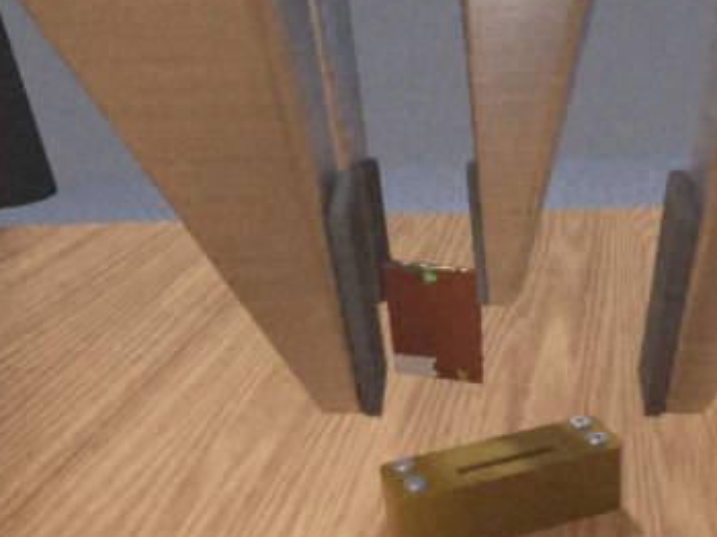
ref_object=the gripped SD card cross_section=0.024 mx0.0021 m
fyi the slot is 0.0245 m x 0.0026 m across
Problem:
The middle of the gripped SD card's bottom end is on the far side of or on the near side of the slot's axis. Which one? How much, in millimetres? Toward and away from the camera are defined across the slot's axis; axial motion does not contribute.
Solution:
Far side, 40.2 mm

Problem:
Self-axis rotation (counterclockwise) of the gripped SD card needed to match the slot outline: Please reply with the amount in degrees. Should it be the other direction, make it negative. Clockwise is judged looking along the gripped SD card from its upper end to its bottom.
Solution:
+36

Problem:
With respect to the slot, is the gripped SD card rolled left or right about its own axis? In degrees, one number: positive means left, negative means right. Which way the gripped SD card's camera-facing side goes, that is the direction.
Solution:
+36

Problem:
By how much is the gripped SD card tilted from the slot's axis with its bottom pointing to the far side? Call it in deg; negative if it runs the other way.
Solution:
+10

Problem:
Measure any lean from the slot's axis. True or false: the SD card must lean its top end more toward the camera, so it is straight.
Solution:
False

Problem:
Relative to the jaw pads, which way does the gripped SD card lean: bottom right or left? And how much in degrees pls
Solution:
Left, 5°

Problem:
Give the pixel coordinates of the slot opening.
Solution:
[507, 458]

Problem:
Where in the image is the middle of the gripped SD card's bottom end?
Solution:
[439, 376]

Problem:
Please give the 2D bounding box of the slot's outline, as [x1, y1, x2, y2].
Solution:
[455, 444, 558, 473]

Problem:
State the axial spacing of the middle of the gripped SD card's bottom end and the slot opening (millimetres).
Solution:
3.8 mm

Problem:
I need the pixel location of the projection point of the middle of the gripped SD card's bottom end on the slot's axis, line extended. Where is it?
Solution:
[506, 444]

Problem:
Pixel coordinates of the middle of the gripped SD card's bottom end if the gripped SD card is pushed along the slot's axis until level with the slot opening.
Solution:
[440, 390]

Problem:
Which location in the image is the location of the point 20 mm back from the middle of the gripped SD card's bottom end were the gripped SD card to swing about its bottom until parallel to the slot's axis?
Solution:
[431, 304]

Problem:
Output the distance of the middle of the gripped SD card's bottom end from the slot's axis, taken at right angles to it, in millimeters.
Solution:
42.9 mm
